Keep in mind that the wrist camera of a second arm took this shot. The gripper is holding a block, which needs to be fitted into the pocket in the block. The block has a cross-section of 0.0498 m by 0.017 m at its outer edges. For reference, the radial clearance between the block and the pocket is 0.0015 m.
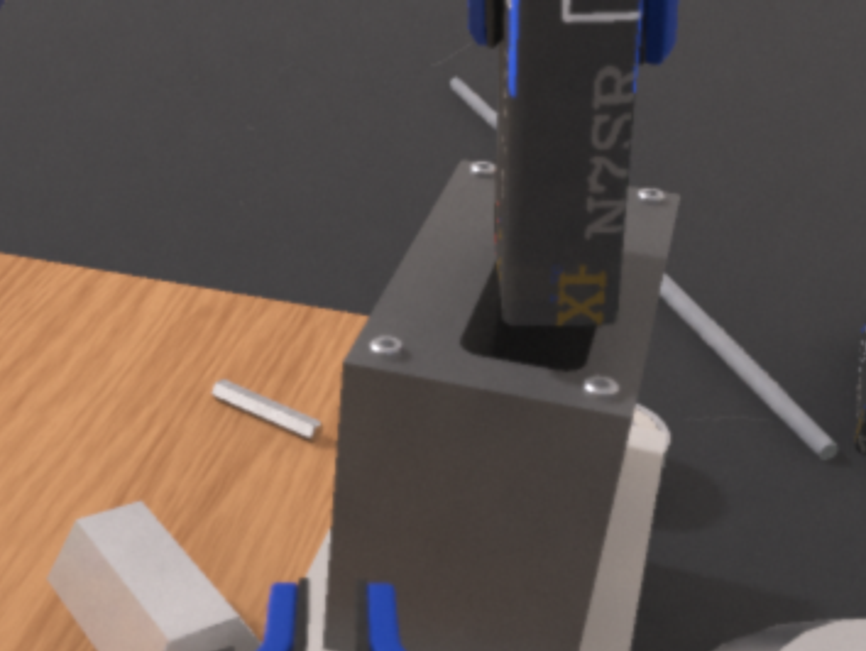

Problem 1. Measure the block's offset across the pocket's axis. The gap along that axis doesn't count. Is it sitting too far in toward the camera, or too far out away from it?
Too far in toward the camera

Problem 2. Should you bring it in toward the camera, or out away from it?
Out away from it

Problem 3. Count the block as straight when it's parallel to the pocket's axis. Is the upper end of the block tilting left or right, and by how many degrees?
Left, 7 degrees

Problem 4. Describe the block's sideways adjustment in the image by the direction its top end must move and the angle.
Right, 7°

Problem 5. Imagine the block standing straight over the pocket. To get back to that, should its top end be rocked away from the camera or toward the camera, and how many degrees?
Toward the camera, 6 degrees.

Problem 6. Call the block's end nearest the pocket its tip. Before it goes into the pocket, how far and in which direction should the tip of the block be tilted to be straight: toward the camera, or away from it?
6° away from the camera
